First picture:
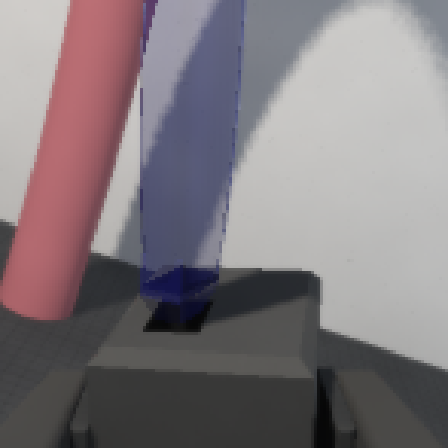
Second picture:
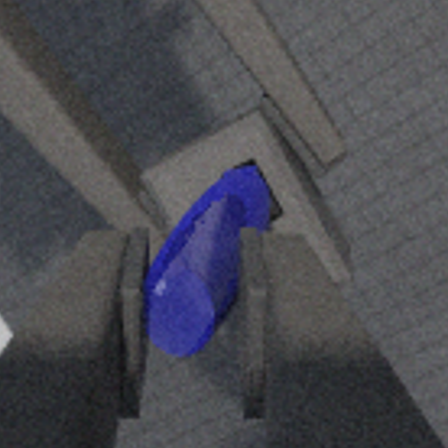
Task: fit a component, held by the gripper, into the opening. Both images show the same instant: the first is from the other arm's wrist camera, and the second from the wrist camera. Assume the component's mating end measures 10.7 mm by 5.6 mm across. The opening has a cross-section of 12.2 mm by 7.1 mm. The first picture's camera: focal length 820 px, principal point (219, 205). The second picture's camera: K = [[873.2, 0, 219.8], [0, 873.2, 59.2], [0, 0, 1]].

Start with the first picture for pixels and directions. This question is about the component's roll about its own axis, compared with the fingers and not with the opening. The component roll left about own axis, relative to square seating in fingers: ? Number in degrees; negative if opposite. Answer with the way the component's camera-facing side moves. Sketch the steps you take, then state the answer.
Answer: Across its tip, its midline runs from (168, 312) to (190, 317)
Square in the fingers, that would run from (170, 311) to (189, 318)
So it's rolled about 13° right
=> -13
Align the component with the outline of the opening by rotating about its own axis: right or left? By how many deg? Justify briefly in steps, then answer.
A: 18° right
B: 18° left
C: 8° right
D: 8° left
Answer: Across its tip, its midline runs from (168, 312) to (190, 317)
Matched to the opening, that would run from (167, 313) to (192, 316)
So it's rolled about 18° left
=> A
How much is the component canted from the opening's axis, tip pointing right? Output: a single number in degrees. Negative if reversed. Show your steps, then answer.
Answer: Tip at (179, 314)
30 mm back along its center line: (191, 77)
If it were straight, that would be at (176, 77)
The difference has a component of 15.5 px right
At about 8.38 px/mm, that's 15.5 / 8.38 = 1.8 mm
Its rear end leans asin(1.8 / 30) = 3° that way, so its tip points left
=> -3
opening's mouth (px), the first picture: (179, 315)
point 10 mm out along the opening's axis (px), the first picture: (178, 240)
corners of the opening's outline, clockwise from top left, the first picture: (162, 298), (214, 300), (199, 334), (141, 331)
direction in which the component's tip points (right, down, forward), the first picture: [-0.06, 0.97, 0.22]
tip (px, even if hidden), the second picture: (250, 191)
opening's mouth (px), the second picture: (252, 194)
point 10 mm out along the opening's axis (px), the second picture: (247, 205)
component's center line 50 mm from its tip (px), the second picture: (197, 277)
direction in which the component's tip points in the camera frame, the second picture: [0.17, -0.07, 0.98]
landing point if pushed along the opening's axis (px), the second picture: (250, 191)
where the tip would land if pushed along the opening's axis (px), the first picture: (179, 317)
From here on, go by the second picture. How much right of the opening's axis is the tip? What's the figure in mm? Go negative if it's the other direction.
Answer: -0.4
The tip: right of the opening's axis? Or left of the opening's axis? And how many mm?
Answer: left, 0.4 mm
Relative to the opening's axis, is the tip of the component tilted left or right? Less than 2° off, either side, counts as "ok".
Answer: right
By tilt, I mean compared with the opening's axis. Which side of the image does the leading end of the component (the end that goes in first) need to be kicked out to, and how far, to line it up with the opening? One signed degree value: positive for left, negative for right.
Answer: 3°
